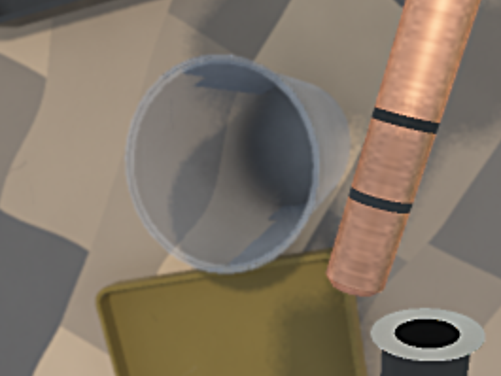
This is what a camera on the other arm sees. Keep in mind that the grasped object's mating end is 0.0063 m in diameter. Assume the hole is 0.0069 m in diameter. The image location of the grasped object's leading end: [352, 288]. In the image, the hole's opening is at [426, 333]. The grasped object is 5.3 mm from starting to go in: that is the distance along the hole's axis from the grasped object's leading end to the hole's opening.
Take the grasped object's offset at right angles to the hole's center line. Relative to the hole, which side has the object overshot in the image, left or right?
Left
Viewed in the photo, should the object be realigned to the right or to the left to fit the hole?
Right
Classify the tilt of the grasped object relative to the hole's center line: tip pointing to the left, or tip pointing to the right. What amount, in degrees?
Left, 15°
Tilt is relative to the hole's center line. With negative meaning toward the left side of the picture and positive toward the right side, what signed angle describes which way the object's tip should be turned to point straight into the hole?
+15°
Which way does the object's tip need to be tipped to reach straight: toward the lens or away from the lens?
Away from the lens, by 10°.
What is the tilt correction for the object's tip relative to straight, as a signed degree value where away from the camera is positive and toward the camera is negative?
+10°
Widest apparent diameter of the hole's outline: 65 px
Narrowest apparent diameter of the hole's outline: 30 px
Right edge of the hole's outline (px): [460, 334]
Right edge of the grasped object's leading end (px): [372, 294]
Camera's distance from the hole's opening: 8.4 cm
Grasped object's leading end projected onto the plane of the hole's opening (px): [351, 333]
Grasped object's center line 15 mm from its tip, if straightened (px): [355, 142]
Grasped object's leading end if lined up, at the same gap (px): [430, 288]
